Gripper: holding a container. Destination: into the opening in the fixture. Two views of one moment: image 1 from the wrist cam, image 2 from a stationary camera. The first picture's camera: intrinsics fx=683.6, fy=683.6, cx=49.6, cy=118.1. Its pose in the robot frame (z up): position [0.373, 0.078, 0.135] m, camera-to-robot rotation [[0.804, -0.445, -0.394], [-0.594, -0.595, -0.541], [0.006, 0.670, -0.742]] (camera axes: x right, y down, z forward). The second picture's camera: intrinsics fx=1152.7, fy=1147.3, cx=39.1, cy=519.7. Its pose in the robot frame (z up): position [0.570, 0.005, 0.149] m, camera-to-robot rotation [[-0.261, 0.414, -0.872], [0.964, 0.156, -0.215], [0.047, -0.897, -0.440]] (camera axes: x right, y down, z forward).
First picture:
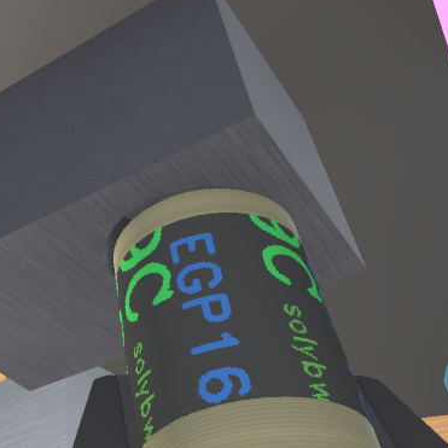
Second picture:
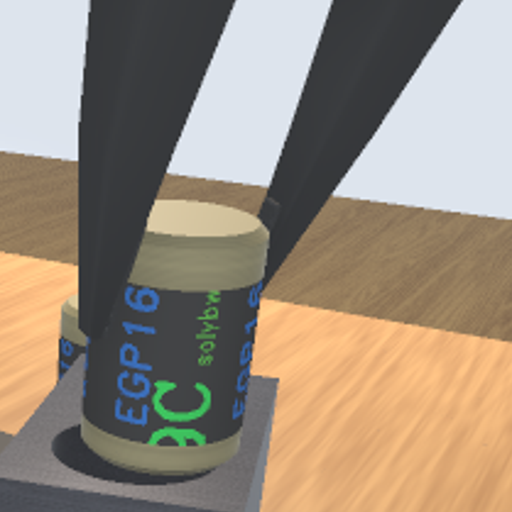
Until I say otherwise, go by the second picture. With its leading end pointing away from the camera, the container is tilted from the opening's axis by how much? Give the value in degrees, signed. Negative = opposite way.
2
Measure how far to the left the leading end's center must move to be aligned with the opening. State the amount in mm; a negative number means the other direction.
5.1
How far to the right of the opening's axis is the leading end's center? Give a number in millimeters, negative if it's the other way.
5.1
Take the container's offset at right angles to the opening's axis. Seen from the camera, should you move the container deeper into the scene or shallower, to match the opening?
Deeper
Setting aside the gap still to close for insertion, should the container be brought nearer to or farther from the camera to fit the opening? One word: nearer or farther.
farther
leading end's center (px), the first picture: (201, 243)
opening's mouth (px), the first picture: (197, 249)
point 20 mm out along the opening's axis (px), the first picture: (215, 337)
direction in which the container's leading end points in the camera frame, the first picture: [-0.03, -0.65, 0.76]
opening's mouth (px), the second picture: (135, 450)
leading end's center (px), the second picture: (158, 444)
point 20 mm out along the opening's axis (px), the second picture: (142, 366)
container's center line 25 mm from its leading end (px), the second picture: (170, 337)
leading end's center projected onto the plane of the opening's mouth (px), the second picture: (157, 459)
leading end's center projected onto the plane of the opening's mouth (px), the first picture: (198, 229)
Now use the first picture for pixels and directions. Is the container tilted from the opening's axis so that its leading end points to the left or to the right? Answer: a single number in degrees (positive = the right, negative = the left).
-1
